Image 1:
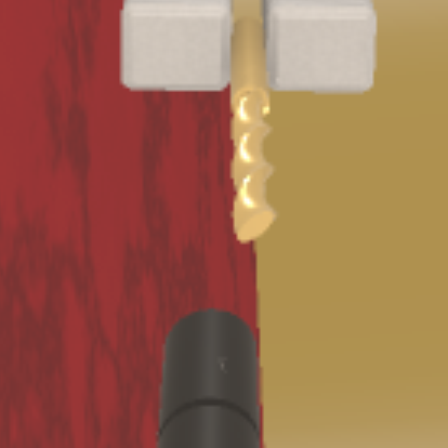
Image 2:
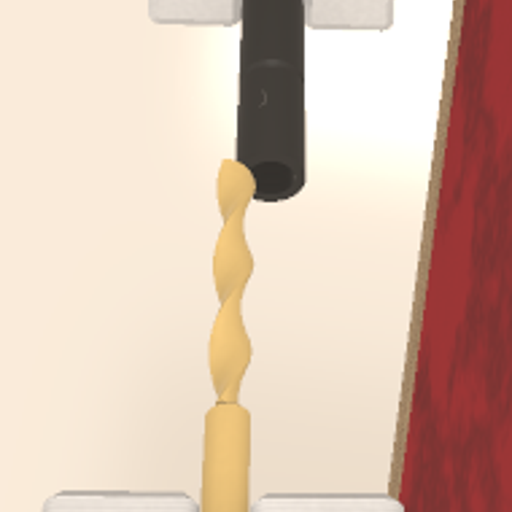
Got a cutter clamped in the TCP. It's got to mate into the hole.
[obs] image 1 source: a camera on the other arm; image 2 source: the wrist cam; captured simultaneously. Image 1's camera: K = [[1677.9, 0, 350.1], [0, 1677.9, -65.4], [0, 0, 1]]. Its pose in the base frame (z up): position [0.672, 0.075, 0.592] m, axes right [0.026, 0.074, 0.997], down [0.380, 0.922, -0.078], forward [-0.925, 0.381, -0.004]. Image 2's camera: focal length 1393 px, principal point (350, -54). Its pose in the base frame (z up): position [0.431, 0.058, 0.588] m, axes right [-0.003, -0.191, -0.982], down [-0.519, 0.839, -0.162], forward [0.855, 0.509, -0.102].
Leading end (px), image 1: (255, 226)
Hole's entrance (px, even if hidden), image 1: (210, 350)
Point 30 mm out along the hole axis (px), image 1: (213, 202)
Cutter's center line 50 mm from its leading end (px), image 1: (247, 39)
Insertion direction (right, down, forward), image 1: [0.07, 0.27, -0.96]
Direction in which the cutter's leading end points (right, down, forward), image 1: [0.07, 0.27, -0.96]
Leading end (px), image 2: (236, 168)
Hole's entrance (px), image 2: (270, 178)
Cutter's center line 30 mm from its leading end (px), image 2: (227, 422)
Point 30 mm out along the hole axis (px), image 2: (267, 412)
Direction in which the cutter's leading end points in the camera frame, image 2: [-0.04, -0.62, 0.79]
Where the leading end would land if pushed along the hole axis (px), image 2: (238, 123)
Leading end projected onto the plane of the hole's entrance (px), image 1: (256, 260)
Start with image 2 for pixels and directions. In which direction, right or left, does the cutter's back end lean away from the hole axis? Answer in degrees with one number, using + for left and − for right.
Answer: 0
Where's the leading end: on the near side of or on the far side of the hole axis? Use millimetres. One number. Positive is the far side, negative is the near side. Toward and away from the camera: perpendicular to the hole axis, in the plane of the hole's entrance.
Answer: -8.6
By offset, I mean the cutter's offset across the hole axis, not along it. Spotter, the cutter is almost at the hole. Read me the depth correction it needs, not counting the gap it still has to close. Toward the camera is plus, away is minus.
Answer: -8.6 mm
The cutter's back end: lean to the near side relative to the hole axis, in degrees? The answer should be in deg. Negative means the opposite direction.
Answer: 0
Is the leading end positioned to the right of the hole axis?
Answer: No
